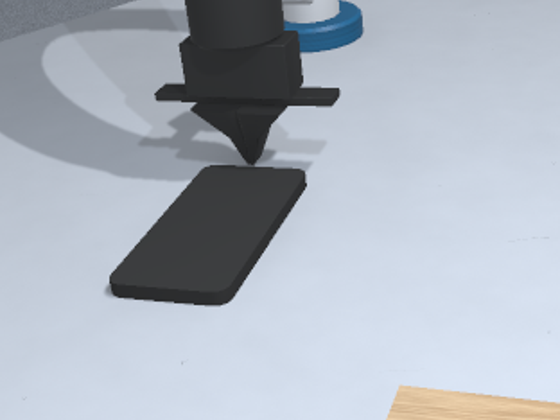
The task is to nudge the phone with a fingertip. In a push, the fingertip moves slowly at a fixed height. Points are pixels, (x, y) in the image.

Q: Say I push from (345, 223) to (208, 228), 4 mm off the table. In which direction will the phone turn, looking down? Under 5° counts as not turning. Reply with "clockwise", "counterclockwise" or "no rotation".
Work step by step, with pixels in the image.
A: In the image, it goes mostly left.
The center of mass is at (215, 227).
The push's line passes through the center of mass.
Pushing left, through the center of mass, slides it with almost no turn.
Answer: no rotation
